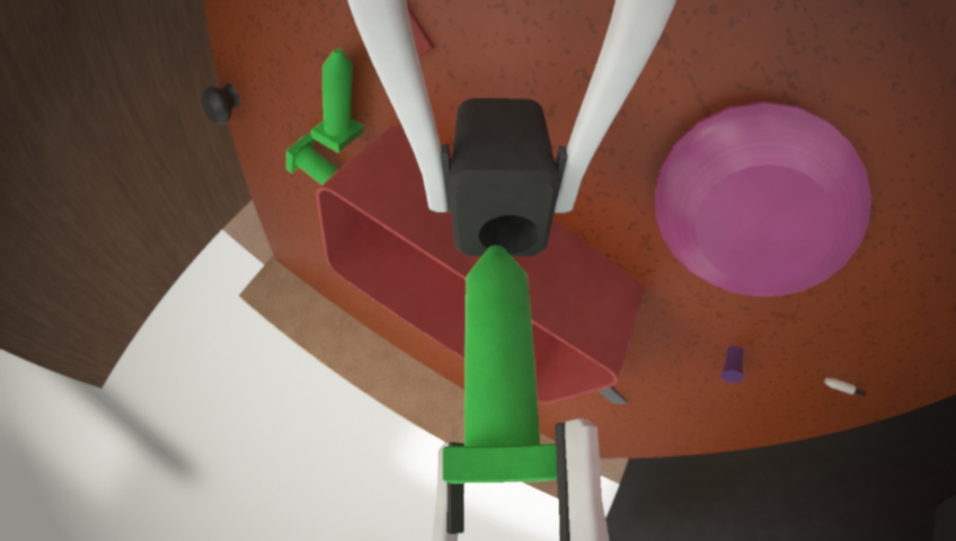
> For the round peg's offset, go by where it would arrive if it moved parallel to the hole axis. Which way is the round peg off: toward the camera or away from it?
Away from the camera, 4 mm.
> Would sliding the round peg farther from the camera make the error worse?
Yes
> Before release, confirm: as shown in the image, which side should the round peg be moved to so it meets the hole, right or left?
Right
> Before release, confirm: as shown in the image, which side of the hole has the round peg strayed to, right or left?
Left
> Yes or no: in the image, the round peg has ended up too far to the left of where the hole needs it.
Yes
